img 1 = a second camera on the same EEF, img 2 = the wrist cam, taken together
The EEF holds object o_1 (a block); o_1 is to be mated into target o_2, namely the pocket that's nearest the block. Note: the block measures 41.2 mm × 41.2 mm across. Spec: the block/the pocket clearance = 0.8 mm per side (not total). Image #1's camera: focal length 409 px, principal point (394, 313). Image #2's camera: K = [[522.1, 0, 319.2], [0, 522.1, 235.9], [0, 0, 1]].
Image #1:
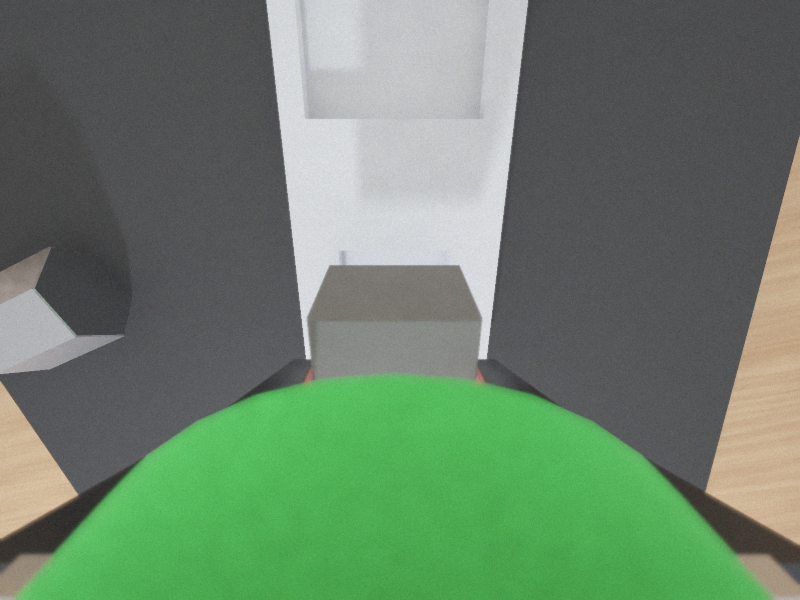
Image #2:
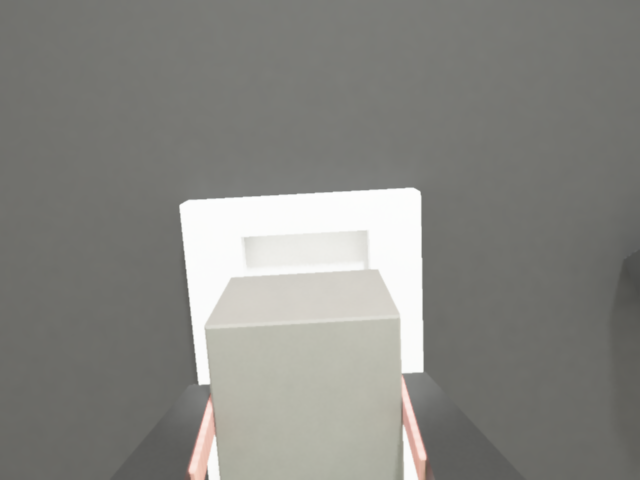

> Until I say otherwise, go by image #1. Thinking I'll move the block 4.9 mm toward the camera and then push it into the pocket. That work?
No. That move goes the wrong way. Move the block 4.9 mm away from the camera. Then slide it straight in.
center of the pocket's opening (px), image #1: (394, 301)
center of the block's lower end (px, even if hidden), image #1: (394, 322)
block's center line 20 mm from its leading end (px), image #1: (394, 353)
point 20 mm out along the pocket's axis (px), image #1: (394, 324)
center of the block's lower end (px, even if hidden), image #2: (308, 341)
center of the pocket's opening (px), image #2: (308, 294)
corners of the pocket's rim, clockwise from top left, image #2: (240, 236), (369, 229), (373, 350), (250, 357)
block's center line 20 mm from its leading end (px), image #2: (308, 372)
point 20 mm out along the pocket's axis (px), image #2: (308, 315)
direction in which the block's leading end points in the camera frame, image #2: [-0.02, -0.20, 0.98]
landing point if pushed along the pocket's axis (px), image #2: (309, 308)
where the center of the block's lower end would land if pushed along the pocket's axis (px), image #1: (394, 290)
